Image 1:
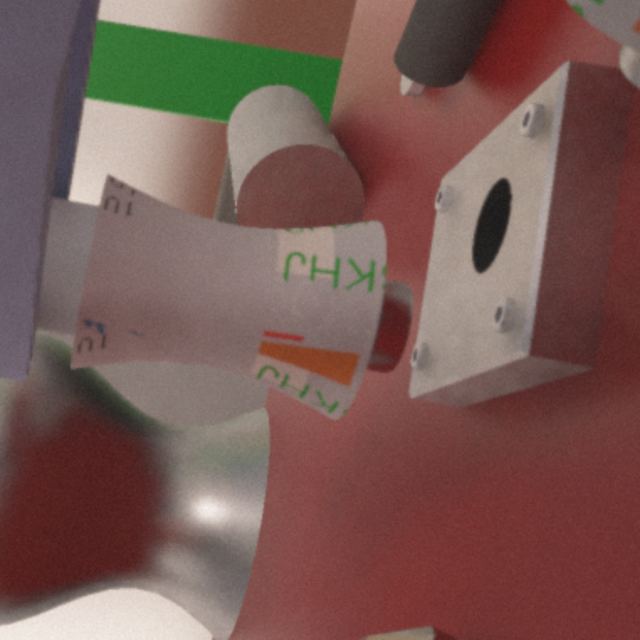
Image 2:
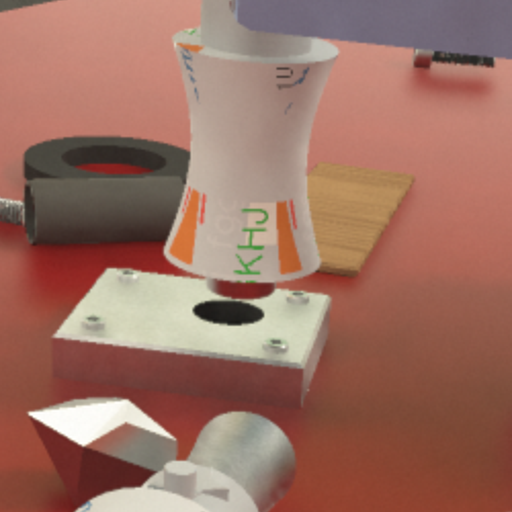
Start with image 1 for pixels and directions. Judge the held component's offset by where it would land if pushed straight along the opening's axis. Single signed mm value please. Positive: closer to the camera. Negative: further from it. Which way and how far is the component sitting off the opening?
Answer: 9.1
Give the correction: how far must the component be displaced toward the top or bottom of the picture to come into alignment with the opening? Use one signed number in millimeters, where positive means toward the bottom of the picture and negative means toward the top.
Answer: -14.8 mm
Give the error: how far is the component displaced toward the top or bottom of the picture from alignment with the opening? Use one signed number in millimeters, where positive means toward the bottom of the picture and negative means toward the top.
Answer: +14.8 mm
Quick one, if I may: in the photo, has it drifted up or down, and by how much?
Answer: Down, 14.8 mm
